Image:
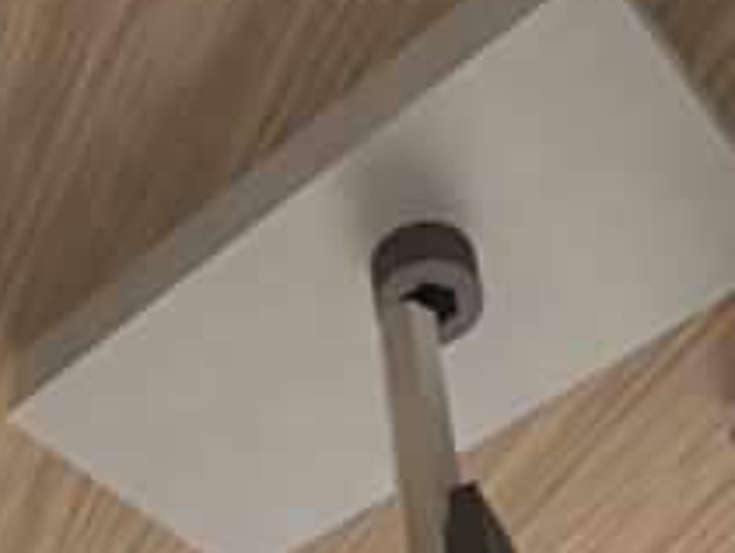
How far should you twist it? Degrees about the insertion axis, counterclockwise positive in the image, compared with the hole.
+13

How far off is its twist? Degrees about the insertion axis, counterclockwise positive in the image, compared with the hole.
-13

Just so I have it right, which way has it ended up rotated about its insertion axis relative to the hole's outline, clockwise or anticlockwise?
Clockwise

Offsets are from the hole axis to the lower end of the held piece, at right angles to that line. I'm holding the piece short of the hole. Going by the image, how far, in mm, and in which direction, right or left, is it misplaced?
3 mm, left

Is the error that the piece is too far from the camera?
No
